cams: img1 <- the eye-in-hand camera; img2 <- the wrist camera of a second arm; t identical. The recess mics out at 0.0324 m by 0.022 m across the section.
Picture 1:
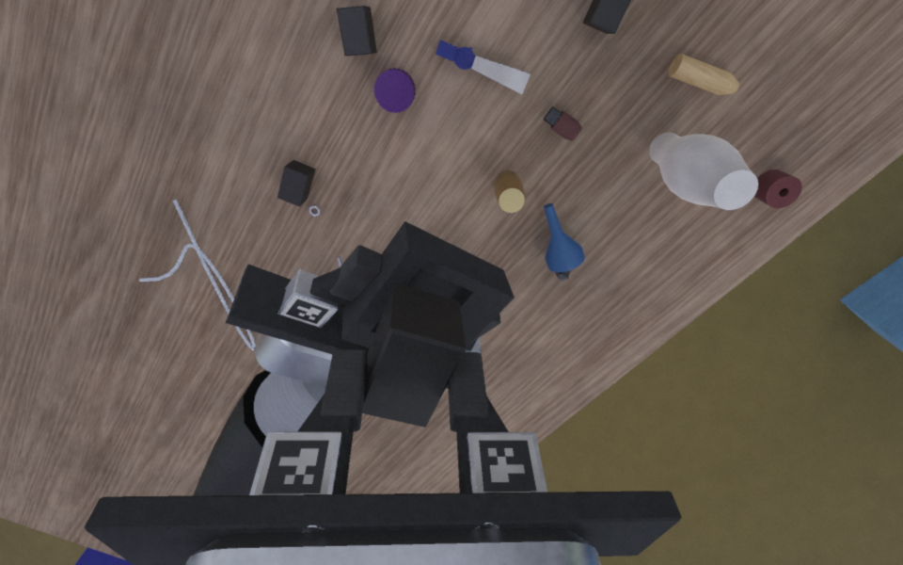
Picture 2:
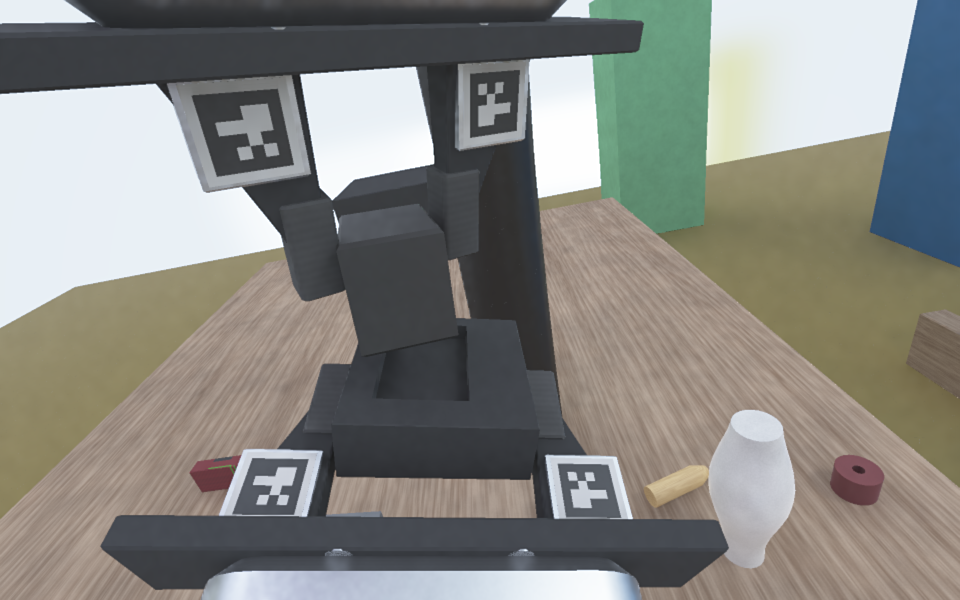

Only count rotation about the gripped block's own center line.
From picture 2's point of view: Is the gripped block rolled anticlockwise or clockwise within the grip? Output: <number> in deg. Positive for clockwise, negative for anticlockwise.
17
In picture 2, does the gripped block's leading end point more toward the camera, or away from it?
away
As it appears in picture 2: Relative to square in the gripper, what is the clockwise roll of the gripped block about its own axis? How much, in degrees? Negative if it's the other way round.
17
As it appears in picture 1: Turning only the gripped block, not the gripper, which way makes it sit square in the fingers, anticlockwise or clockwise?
anticlockwise
